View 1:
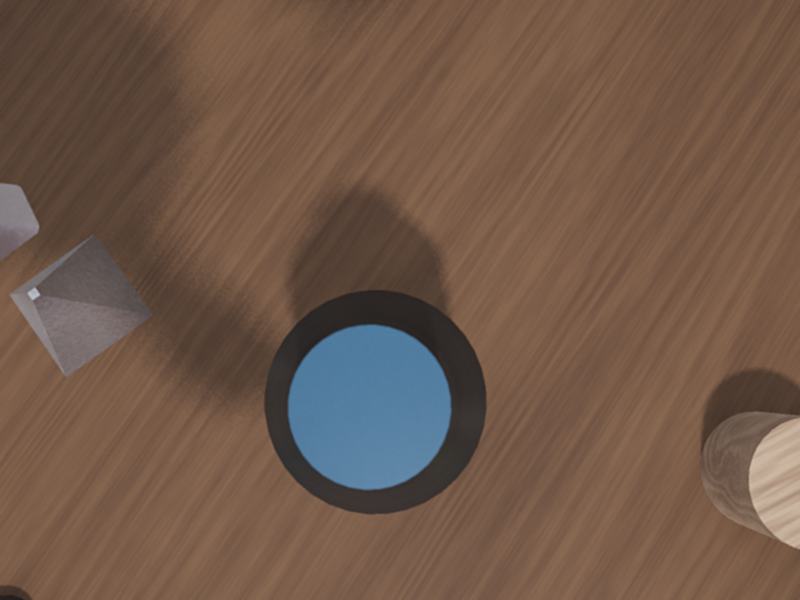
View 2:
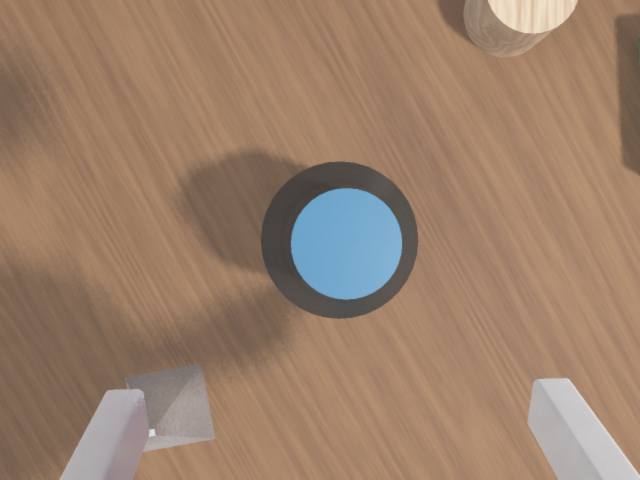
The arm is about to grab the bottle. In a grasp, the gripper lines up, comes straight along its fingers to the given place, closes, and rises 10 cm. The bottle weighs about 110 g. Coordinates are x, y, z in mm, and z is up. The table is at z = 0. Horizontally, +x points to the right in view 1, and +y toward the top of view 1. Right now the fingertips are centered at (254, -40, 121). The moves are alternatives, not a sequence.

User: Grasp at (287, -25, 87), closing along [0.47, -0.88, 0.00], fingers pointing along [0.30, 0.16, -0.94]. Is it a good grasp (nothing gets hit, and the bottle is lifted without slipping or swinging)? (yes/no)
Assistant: yes

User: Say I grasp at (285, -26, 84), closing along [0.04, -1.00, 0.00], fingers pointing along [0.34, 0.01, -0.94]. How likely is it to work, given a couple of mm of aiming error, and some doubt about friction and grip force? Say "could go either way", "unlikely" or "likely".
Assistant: likely

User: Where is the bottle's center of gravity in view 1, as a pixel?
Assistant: (379, 396)

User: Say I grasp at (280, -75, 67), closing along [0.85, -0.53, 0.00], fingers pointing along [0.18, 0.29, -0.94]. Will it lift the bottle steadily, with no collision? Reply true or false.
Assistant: false

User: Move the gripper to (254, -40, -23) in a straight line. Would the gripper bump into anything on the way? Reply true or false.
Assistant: true

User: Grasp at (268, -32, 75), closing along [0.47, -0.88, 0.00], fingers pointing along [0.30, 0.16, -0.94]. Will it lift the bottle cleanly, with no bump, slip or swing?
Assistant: No
